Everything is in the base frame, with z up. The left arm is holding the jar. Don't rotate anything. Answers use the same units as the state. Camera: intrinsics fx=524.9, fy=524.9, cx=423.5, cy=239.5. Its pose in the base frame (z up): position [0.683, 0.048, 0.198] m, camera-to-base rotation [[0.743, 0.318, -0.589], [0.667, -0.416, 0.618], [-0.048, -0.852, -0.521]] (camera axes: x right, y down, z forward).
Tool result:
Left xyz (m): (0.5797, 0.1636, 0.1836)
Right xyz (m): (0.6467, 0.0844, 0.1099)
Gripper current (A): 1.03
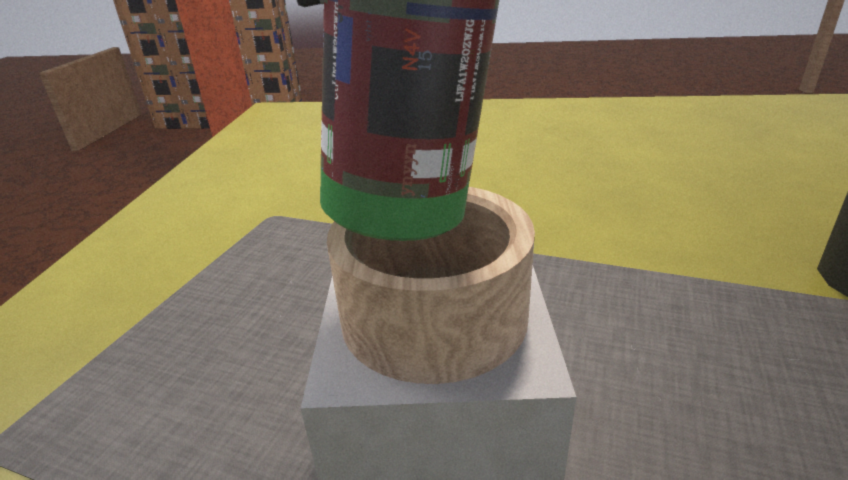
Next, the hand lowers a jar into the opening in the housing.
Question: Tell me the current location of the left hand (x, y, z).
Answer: (0.5797, 0.1636, 0.1836)
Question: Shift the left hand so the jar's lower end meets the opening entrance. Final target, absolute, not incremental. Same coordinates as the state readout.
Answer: (0.5903, 0.1695, 0.1774)
